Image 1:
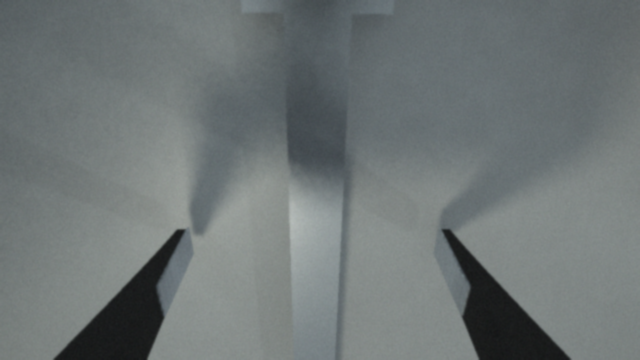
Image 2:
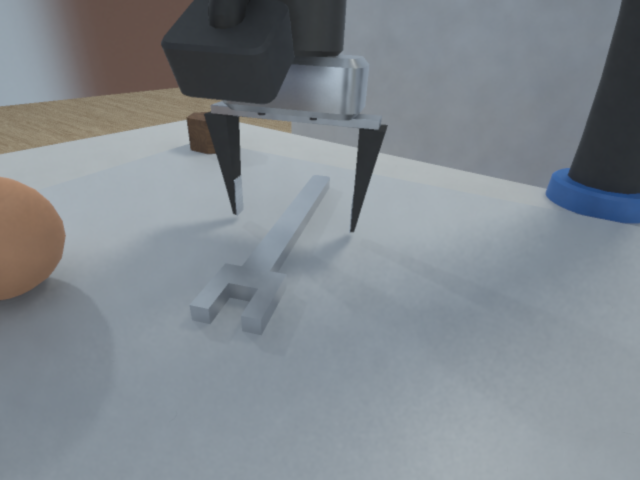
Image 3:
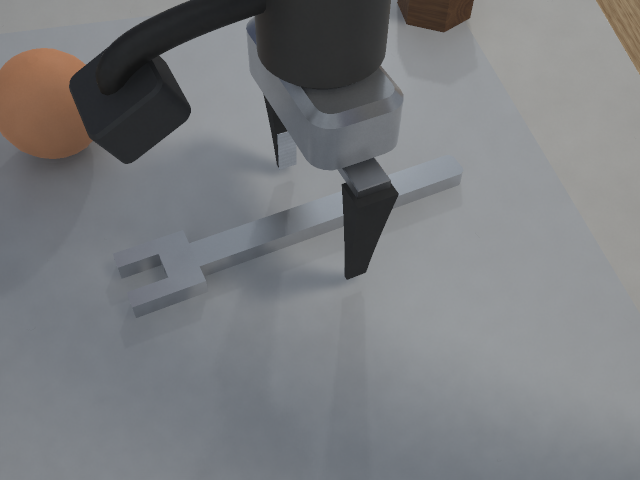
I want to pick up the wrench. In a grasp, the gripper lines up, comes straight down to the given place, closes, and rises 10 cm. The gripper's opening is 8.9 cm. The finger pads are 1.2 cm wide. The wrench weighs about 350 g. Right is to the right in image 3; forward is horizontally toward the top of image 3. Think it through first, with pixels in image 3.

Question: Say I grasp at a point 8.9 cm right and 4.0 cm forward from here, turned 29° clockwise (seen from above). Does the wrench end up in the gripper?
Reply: Open fingertips: (466, 224) and (456, 121)
Their height above the table: 0.6 cm
Way in: clear.
The fingers overlap it by 0.4 cm from their tips.
They meet a corner or a slope.
That's too steep for friction to hold.
Answer: No.
